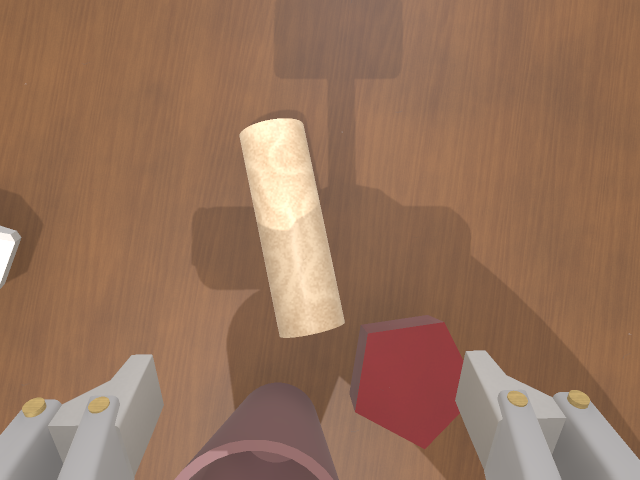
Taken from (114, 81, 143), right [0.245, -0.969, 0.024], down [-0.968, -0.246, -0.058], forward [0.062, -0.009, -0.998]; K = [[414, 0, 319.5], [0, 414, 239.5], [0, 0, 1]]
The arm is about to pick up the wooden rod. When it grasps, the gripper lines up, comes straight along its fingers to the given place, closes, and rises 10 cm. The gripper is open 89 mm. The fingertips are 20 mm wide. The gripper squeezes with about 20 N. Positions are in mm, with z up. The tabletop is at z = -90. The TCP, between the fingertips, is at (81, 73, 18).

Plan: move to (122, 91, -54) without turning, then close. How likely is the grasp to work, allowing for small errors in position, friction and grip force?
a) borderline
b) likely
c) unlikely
c
